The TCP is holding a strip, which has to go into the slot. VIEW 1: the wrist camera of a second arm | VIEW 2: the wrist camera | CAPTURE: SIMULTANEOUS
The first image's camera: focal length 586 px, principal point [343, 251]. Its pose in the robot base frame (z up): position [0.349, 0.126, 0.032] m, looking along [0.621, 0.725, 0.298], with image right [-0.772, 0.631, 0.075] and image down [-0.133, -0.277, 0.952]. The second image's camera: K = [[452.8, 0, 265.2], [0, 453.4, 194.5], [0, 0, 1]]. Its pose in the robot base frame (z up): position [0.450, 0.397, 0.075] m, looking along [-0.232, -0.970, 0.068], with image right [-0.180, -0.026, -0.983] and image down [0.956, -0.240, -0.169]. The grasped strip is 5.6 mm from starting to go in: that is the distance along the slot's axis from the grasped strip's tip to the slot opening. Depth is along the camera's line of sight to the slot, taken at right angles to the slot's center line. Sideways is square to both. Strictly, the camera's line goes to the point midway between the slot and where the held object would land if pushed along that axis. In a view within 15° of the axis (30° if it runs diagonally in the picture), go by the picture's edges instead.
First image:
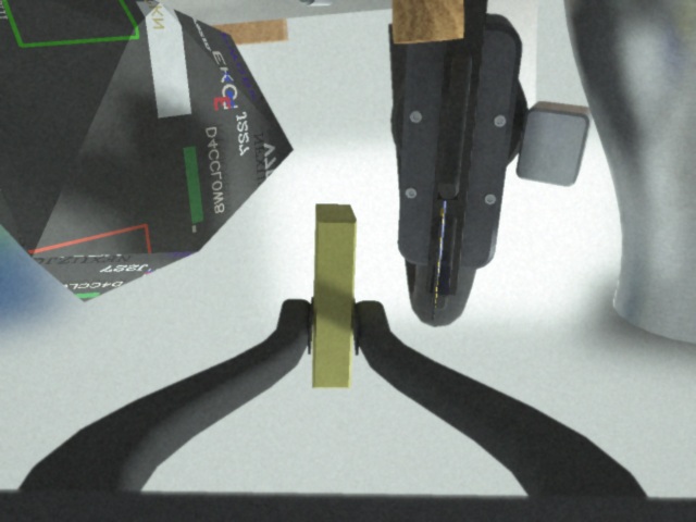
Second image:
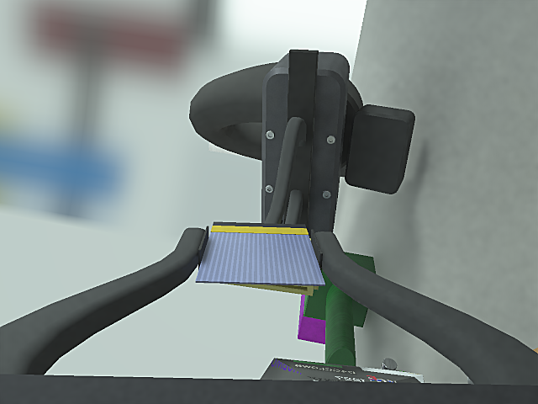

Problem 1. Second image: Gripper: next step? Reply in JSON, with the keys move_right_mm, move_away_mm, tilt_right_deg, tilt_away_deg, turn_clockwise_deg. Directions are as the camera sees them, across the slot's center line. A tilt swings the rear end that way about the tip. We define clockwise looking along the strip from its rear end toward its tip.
{"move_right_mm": 8.9, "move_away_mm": 27.2, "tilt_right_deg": -8, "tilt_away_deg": 17, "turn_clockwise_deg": -1}
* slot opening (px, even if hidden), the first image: [329, 272]
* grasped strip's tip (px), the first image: [436, 272]
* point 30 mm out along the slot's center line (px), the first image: [326, 245]
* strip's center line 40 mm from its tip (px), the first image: [443, 217]
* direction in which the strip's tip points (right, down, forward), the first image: [-0.20, 0.42, -0.88]
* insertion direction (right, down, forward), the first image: [0.06, 0.24, -0.97]
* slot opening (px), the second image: [265, 283]
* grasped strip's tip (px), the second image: [259, 224]
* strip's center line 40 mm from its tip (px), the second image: [260, 275]
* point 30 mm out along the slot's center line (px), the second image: [246, 345]
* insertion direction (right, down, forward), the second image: [0.20, -0.46, 0.86]
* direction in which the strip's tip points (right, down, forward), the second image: [-0.02, -0.24, 0.97]
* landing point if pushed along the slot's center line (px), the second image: [263, 215]
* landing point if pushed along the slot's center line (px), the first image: [441, 278]
